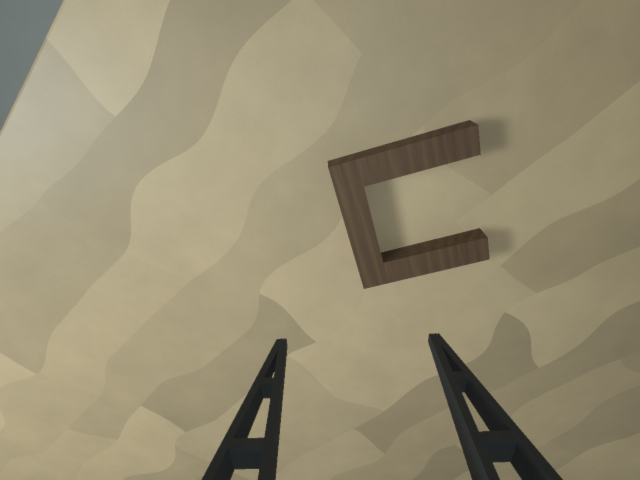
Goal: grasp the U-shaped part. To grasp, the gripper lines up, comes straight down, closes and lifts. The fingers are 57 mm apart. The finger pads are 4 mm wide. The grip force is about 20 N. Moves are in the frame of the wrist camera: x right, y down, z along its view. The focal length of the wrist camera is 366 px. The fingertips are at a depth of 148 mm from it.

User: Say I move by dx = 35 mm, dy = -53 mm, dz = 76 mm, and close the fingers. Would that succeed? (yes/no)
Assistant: no

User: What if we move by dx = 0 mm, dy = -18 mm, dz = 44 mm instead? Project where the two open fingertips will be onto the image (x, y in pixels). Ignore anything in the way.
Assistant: (294, 285) and (403, 281)

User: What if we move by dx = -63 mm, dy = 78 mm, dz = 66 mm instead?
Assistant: (189, 443) and (286, 440)
